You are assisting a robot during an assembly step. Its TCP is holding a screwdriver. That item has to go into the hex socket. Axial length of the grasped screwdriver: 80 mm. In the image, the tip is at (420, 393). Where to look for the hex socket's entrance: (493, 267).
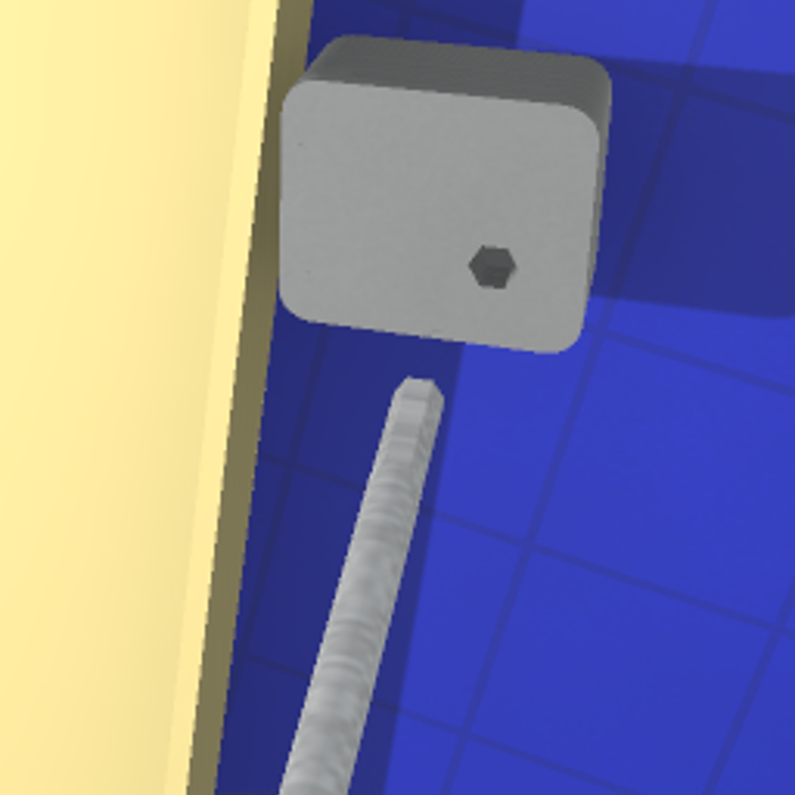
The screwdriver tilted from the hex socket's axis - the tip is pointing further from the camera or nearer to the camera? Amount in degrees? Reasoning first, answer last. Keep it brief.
Tip at (420, 393)
30 mm back along its center line: (336, 704)
If it were straight, that would be at (333, 620)
The difference has a component of 86.4 px further from the camera
At about 12.44 px/mm, that's 86.4 / 12.44 = 6.9 mm
Its back end leans asin(6.9 / 30) = 13° that way, so its tip points nearer to the camera
Final answer: Nearer, 13°

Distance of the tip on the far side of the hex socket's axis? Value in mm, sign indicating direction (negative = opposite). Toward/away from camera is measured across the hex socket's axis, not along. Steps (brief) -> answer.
Tip at (420, 393), hex socket at (493, 267)
Gap along the axis ≈ 25.1 mm
Pushed straight in, it lands at (469, 265)
Its miss has a component of 6.1 px further from the camera
Scale that way ≈ 9.73 px/mm
Offset = 6.1 / 9.73 = 0.6 mm
Final answer: +0.6

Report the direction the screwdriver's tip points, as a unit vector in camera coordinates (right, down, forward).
[0.25, -0.57, 0.78]
